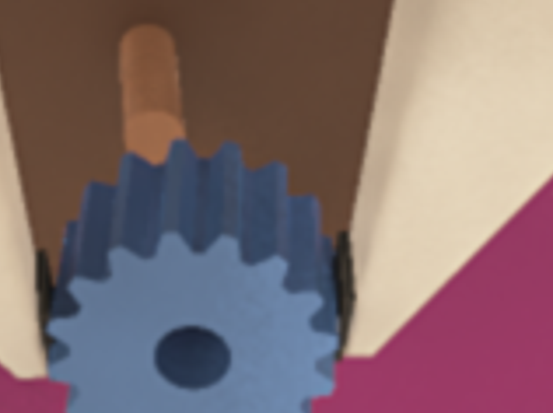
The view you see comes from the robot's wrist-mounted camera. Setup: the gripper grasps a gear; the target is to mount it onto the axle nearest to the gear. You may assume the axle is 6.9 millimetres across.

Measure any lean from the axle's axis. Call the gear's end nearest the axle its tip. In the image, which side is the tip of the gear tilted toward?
Right

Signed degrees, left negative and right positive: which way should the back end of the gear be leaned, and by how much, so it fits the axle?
+5°

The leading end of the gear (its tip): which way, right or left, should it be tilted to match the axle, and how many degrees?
Left, 5°

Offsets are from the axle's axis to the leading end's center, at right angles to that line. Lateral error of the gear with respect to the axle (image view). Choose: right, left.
Right

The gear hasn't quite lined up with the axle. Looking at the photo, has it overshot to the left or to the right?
It has overshot to the right.

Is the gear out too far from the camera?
No
